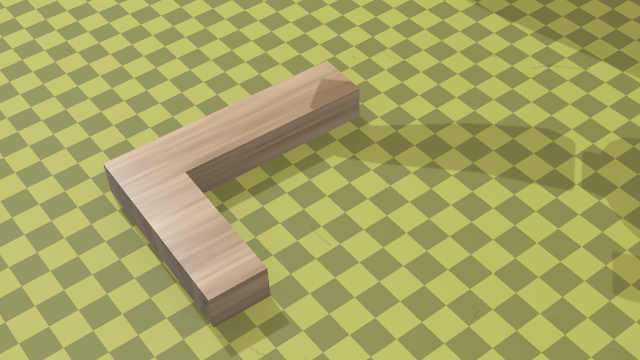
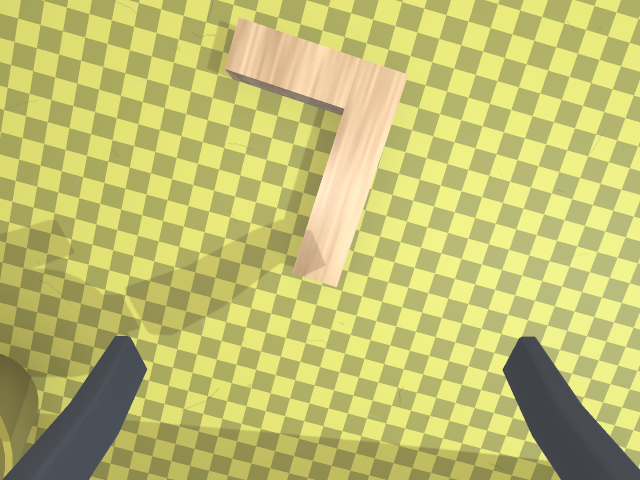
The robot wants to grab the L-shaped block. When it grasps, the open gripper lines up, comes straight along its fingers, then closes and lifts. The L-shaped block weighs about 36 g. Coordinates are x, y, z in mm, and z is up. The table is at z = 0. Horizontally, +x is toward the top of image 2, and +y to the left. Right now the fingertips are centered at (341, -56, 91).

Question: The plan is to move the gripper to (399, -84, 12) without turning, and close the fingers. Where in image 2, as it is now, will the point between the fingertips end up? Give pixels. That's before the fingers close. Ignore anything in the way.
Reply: (382, 167)

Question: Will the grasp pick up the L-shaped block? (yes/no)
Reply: yes
